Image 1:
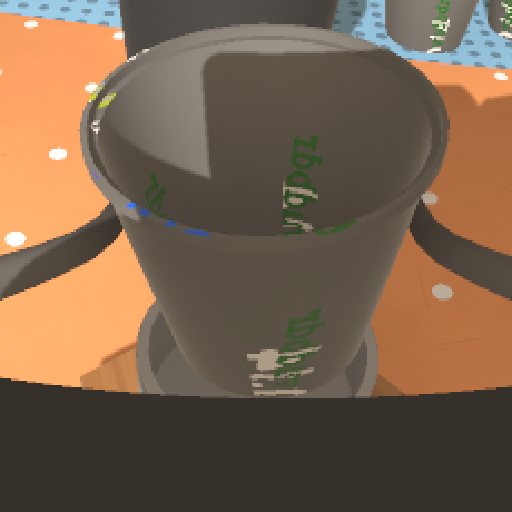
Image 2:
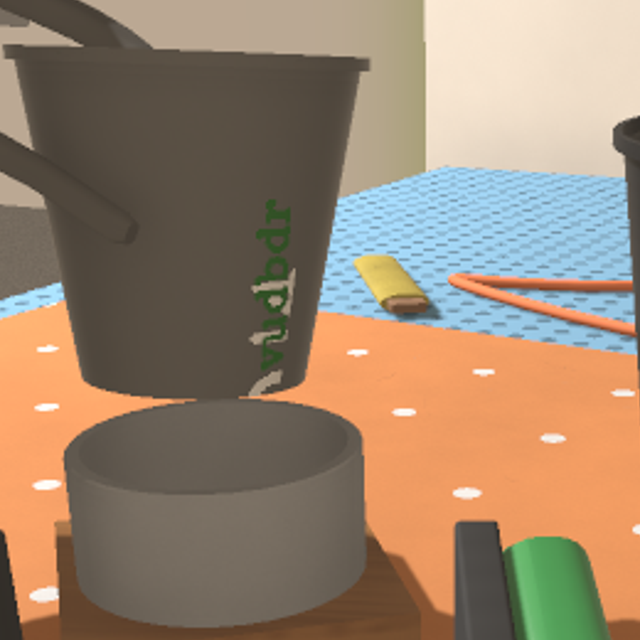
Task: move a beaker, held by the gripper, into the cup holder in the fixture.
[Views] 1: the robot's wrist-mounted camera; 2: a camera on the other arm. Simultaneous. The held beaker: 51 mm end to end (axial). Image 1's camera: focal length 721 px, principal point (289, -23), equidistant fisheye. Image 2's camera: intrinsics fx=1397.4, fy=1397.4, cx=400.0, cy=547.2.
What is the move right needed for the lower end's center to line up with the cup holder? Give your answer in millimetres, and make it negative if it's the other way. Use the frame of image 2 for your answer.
+2.5
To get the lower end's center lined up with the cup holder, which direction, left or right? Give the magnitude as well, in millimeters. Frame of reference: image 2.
2.5 mm right
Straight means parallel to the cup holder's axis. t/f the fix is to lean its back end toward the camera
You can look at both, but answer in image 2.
true
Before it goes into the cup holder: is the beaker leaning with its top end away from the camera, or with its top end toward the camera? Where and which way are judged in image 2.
away
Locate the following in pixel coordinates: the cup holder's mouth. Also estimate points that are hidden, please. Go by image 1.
(258, 346)
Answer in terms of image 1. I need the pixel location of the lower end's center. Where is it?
(269, 320)
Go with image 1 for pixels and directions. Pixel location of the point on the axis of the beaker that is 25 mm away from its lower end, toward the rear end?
(267, 233)
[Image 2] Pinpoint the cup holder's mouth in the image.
(214, 442)
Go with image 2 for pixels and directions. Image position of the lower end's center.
(194, 375)
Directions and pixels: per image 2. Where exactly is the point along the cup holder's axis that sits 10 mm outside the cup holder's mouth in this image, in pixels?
(210, 386)
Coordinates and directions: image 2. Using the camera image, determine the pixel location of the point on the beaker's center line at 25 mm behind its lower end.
(192, 224)
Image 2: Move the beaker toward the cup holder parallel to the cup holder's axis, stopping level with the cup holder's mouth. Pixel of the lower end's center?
(199, 442)
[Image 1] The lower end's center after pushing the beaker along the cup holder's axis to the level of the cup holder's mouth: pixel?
(265, 354)
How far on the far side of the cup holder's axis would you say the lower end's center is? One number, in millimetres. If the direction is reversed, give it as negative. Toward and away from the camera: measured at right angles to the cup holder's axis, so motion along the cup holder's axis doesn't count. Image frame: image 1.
-2.0
